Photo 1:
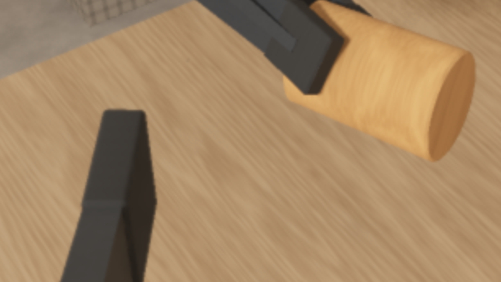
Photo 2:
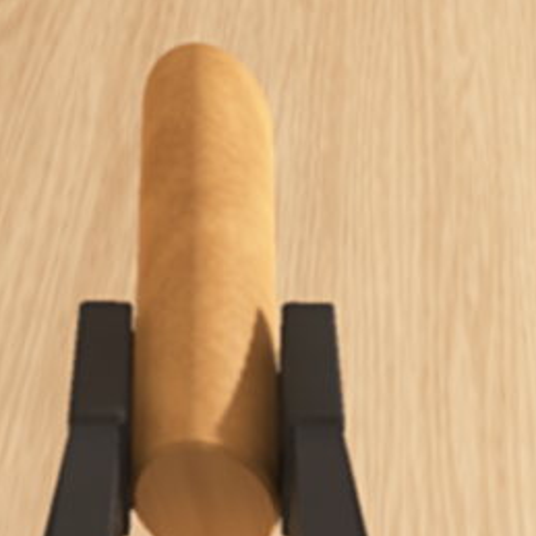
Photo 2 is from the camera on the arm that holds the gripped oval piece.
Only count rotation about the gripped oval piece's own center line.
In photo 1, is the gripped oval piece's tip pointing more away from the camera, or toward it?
toward

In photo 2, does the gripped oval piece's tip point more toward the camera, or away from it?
away

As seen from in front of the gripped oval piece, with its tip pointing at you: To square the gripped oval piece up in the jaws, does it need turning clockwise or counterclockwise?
counterclockwise

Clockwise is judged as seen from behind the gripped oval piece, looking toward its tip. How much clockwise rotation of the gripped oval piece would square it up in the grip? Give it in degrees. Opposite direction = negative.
7.9
